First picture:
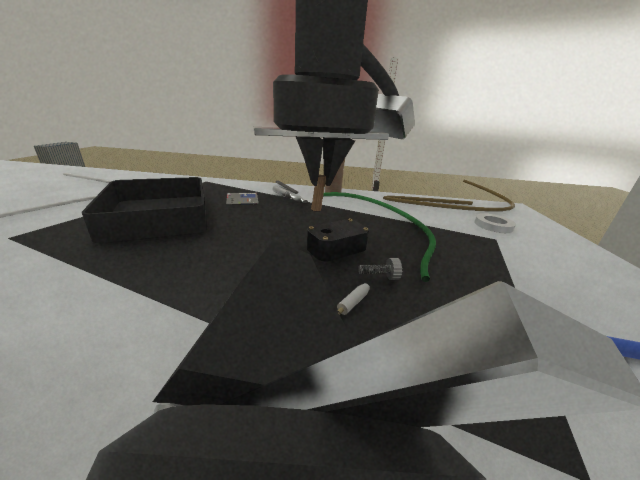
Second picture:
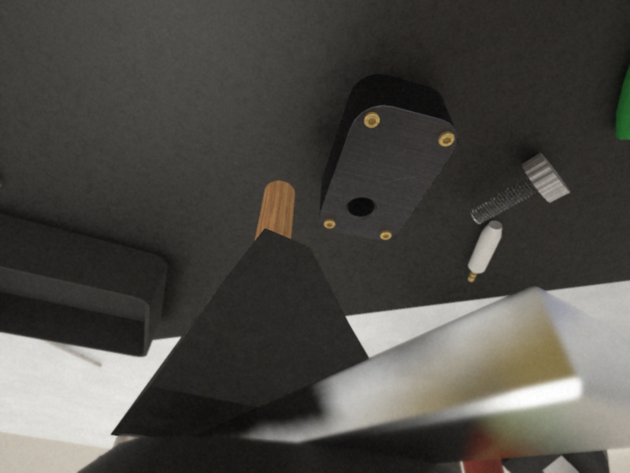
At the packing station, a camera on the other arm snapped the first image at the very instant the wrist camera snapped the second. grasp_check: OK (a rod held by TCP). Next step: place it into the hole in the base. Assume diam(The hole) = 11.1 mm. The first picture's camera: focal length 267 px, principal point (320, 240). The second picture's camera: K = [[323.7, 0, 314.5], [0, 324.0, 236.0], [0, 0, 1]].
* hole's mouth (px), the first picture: (326, 230)
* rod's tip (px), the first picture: (315, 210)
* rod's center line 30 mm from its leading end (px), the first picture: (320, 183)
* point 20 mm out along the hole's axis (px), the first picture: (327, 211)
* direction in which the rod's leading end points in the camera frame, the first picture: [-0.15, 0.90, 0.42]
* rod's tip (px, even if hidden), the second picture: (280, 191)
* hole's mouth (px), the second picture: (361, 209)
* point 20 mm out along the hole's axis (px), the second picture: (363, 247)
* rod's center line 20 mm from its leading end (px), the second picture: (274, 230)
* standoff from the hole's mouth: 9 mm
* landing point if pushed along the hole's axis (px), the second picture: (282, 176)
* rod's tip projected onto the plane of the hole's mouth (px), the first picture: (315, 217)
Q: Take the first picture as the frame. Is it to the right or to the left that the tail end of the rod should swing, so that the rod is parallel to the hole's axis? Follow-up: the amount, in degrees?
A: left, 5°
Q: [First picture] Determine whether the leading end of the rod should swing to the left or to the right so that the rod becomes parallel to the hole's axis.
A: right
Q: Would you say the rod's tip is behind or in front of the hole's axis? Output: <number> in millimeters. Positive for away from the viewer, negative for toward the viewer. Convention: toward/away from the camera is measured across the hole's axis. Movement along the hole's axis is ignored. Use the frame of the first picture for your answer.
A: 33
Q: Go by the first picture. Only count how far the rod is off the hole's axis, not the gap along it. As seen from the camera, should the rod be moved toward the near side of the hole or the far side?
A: near
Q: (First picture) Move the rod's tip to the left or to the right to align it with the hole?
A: right
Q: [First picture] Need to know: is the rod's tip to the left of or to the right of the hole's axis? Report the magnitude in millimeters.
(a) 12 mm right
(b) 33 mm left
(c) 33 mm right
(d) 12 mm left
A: d
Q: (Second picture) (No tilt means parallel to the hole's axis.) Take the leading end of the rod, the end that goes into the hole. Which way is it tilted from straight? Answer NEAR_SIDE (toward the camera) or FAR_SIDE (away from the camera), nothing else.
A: FAR_SIDE
